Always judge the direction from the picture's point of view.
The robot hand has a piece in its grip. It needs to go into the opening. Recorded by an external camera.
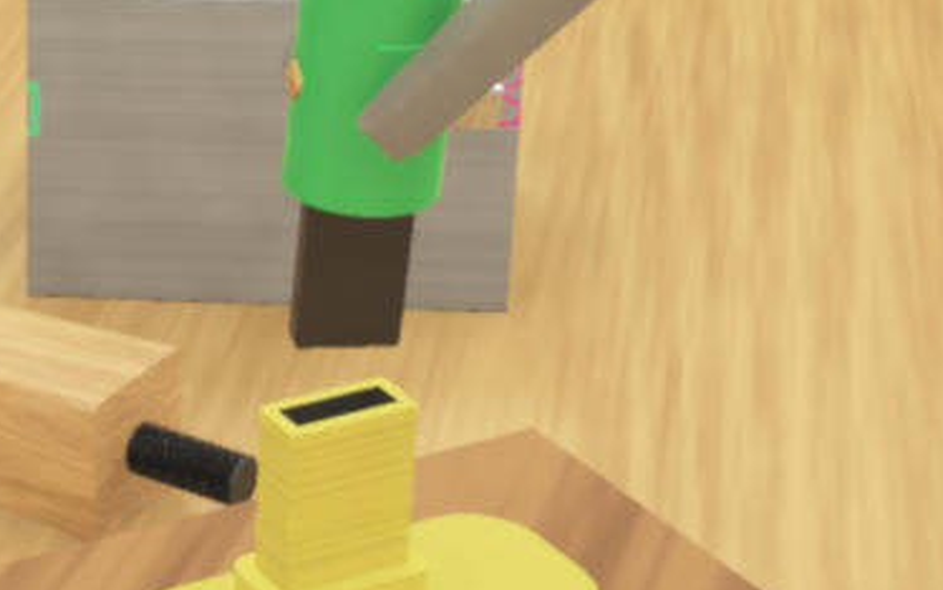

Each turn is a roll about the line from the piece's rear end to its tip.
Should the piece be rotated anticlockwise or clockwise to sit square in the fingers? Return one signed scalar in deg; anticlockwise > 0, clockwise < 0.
10
